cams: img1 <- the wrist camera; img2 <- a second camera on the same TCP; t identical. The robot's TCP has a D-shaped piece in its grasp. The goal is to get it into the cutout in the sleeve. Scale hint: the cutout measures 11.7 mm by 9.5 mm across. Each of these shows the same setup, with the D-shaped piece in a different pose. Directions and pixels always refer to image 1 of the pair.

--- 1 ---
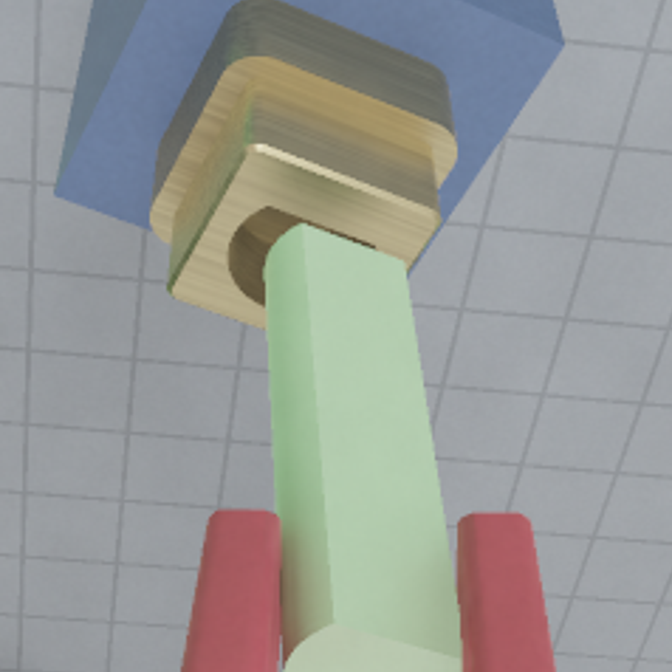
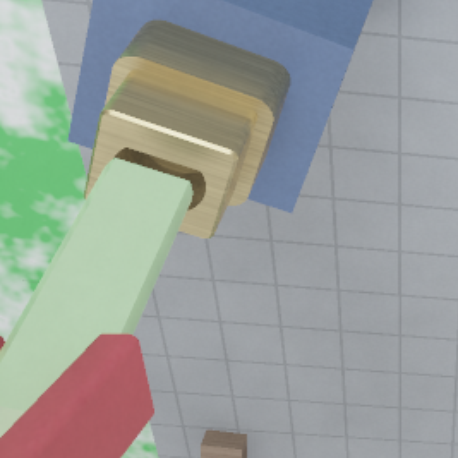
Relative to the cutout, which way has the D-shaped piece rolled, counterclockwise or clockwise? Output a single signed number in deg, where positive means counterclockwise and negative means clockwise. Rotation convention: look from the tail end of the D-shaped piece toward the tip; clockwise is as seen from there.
-2
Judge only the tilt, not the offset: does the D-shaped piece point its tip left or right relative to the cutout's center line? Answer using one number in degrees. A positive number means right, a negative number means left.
-3
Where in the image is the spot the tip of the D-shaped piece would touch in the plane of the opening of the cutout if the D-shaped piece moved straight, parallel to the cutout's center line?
(332, 213)
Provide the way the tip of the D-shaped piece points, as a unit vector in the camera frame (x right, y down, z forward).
[-0.06, -0.61, 0.79]

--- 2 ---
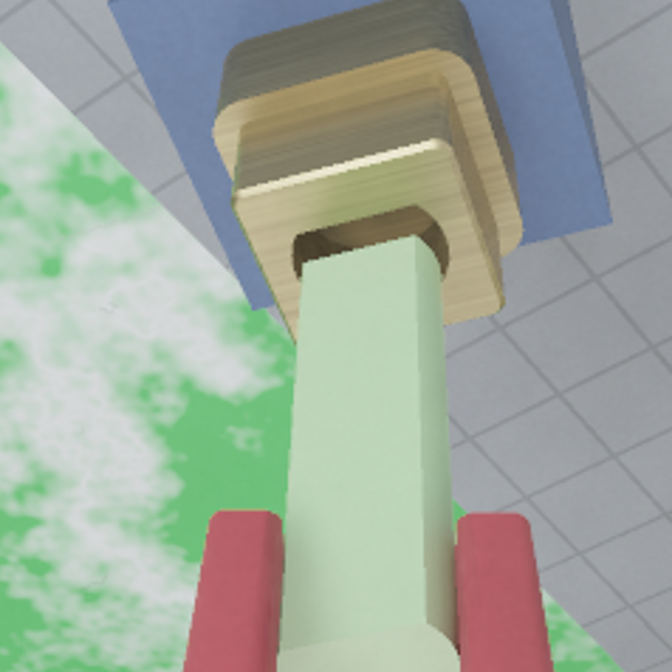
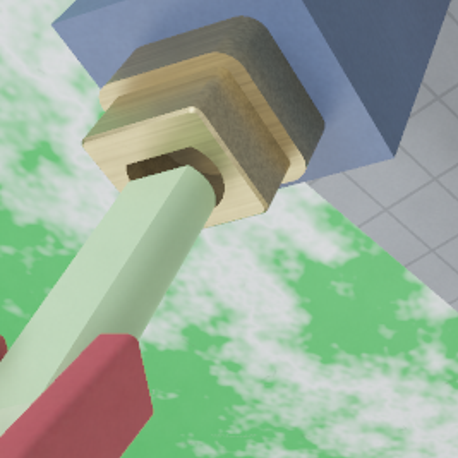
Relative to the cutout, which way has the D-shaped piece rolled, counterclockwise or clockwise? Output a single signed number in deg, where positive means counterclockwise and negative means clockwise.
0
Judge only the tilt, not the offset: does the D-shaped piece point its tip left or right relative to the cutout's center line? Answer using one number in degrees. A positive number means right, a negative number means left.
0
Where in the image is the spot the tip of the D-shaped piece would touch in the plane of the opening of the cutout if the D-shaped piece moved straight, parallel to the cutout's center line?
(371, 264)
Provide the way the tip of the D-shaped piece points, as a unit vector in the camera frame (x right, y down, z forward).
[0.03, -0.59, 0.81]

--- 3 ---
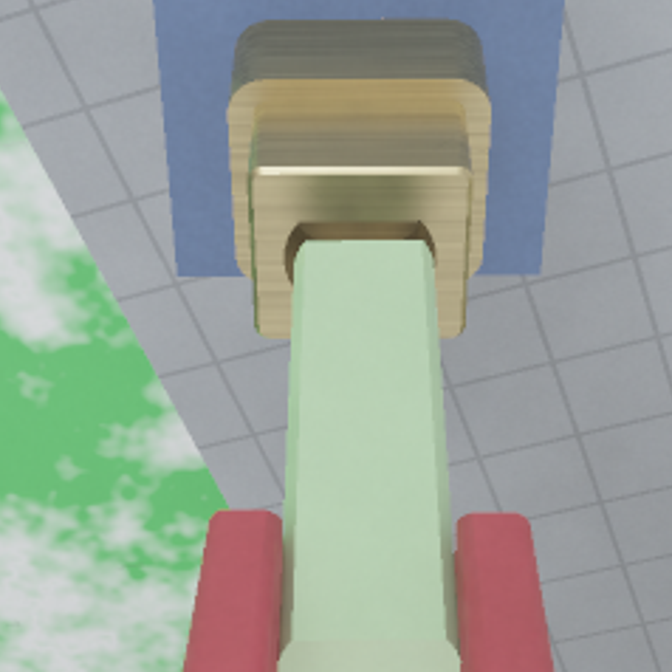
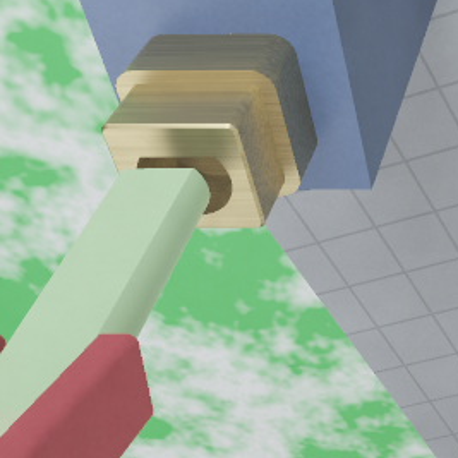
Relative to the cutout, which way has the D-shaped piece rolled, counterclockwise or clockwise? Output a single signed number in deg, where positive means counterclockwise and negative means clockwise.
1
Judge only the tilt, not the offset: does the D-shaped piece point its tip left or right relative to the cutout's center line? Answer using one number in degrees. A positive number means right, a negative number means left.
0
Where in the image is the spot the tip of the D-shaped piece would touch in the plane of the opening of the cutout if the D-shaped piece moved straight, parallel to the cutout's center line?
(363, 231)
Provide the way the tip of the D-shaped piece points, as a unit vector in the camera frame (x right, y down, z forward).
[0.01, -0.61, 0.79]

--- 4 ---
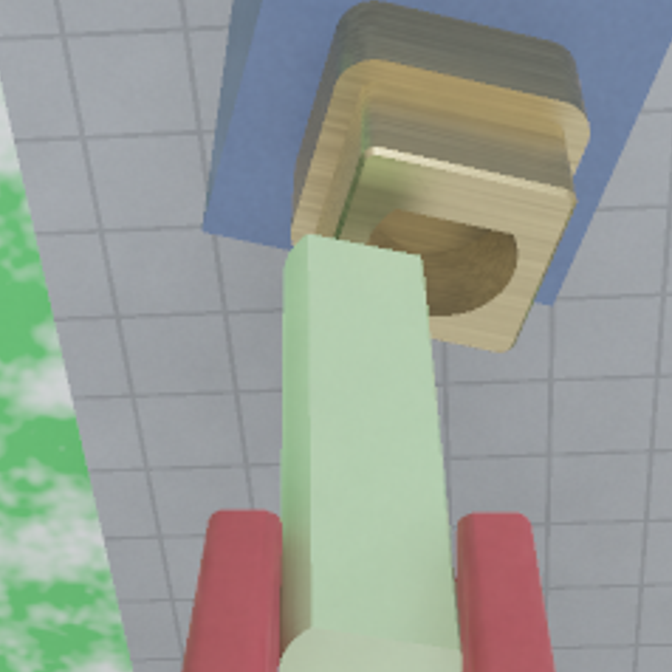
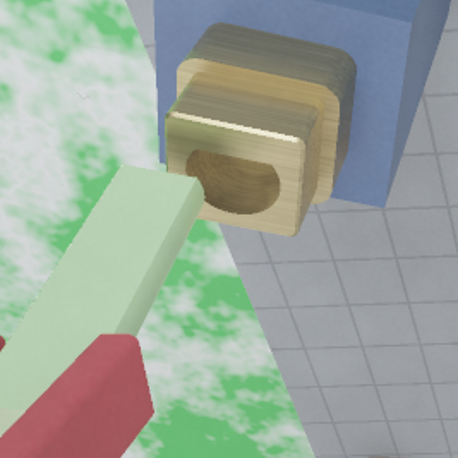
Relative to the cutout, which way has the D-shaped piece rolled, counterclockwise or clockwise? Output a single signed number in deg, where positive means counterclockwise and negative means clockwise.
-1
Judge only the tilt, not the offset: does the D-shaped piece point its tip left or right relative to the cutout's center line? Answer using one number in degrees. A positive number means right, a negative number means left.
-2
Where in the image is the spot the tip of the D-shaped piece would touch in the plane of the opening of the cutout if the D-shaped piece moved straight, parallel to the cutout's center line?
(353, 235)
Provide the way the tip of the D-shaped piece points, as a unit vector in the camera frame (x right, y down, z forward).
[-0.02, -0.60, 0.80]

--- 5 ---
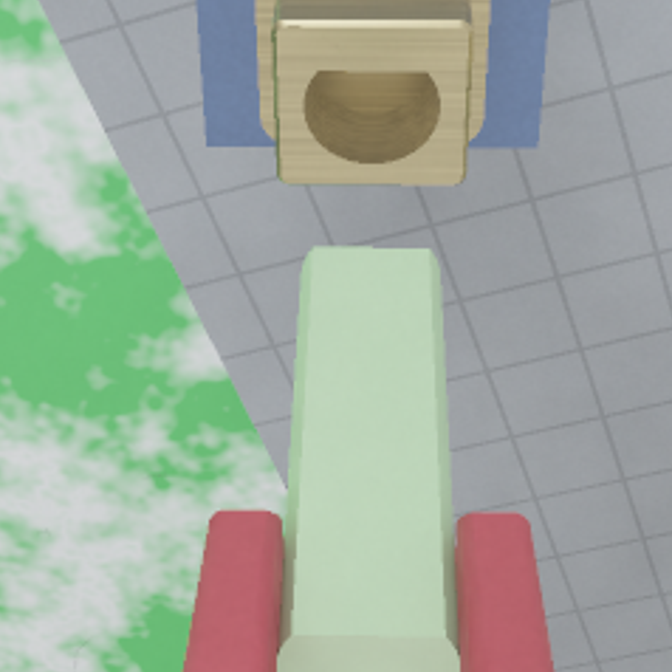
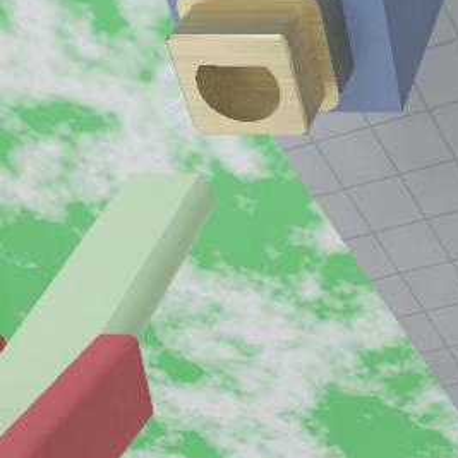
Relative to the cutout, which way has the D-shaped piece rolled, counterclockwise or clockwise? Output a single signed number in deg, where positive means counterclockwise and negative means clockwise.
0
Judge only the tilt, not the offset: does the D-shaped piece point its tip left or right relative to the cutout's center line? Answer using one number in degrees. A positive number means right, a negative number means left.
0
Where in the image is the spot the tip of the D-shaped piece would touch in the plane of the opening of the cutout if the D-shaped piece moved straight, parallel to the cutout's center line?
(371, 107)
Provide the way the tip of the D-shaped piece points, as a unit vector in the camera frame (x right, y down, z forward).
[0.02, -0.59, 0.81]

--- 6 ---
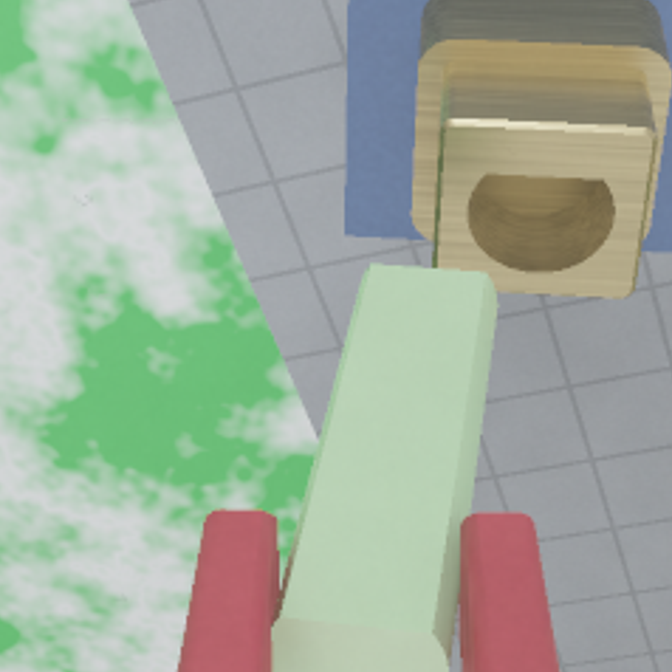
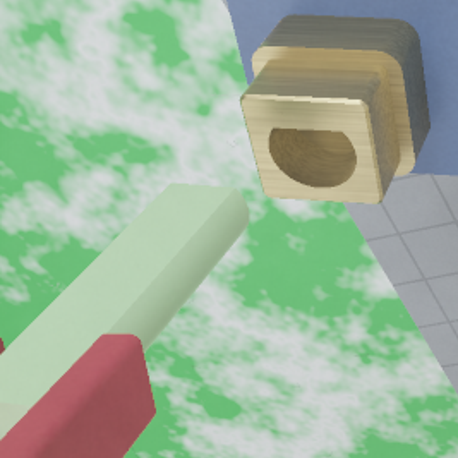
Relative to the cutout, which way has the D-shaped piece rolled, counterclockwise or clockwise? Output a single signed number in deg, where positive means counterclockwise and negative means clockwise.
2
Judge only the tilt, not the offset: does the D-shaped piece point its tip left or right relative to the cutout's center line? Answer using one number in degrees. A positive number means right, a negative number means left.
5
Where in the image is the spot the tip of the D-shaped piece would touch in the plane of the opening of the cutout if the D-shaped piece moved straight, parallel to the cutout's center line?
(432, 208)
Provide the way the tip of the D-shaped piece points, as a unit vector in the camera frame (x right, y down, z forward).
[0.17, -0.53, 0.83]
